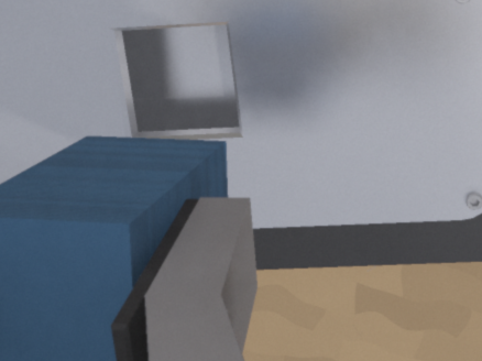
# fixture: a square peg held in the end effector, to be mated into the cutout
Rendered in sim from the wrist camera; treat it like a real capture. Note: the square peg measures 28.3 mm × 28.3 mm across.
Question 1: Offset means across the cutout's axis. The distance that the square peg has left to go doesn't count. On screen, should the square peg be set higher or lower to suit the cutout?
higher
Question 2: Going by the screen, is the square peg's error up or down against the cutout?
The error is down on the screen.
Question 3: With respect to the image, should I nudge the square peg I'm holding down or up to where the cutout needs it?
up
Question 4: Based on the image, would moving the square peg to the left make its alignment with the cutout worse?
No
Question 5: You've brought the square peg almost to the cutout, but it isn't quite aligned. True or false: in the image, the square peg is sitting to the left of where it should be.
False
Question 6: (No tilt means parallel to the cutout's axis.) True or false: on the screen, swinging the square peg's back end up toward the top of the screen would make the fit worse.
True
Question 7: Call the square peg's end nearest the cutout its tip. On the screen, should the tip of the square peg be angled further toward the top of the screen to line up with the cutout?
Yes
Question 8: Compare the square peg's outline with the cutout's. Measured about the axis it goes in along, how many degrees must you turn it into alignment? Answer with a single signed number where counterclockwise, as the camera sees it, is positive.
+4 degrees
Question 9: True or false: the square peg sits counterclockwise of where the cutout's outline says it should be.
False.
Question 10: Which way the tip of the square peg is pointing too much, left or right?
It points too much to the right.
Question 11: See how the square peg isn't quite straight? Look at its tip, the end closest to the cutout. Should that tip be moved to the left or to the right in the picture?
Left
